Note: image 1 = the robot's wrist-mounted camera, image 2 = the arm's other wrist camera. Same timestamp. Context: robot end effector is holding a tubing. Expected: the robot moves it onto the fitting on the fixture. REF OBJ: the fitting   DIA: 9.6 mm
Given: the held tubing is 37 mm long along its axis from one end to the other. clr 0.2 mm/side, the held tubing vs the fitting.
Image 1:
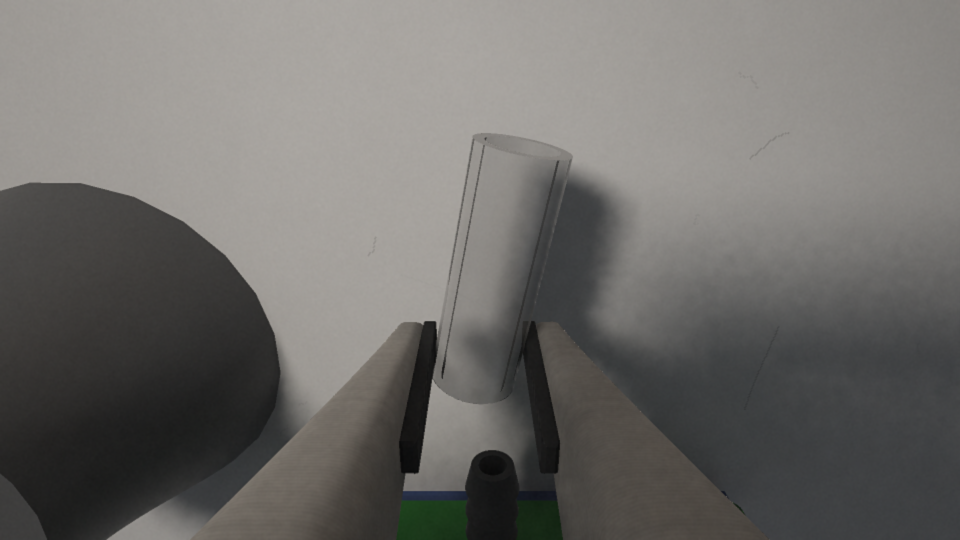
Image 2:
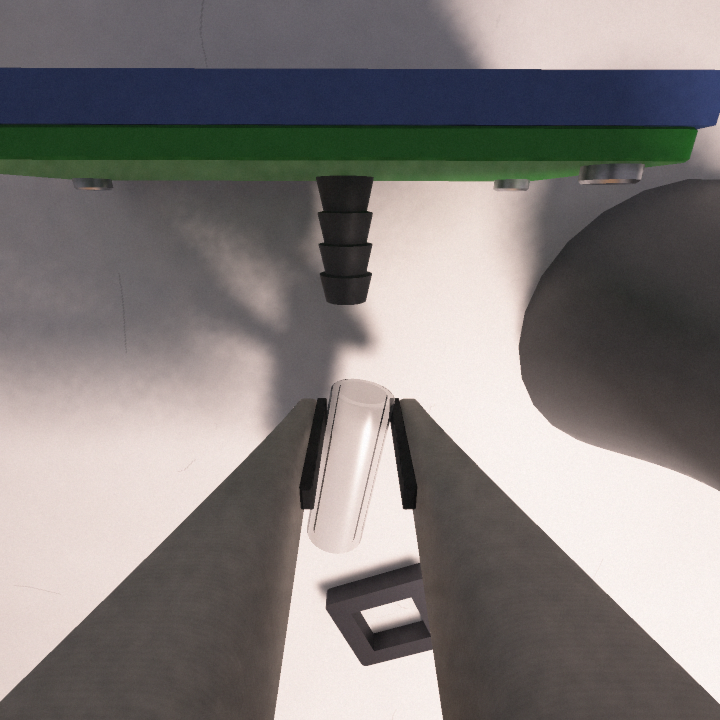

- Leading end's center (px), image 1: [472, 377]
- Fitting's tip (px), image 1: [492, 465]
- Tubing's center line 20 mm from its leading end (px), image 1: [497, 263]
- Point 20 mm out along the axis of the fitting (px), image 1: [494, 366]
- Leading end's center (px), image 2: [363, 392]
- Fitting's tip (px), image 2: [346, 300]
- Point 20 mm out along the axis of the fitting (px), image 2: [347, 395]
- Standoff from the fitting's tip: 1.87 cm
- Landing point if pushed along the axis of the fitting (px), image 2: [364, 301]
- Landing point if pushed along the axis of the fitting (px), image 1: [473, 470]
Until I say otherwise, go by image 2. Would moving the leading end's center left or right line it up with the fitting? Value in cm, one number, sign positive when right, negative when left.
-0.33
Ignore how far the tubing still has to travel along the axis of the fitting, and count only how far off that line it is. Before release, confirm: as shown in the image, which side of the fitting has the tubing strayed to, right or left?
Right
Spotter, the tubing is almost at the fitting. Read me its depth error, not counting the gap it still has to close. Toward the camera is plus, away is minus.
+1.2 mm
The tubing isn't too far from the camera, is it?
No, it isn't.
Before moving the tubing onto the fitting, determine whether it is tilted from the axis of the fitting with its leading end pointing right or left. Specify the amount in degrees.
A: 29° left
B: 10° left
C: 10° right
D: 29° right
C
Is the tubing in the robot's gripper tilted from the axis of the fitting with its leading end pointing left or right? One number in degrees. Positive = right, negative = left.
10
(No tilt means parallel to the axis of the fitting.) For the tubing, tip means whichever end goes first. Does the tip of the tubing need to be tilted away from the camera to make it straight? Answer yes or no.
no
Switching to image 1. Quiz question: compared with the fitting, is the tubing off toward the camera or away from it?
Toward it
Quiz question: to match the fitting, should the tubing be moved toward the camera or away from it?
Away from it
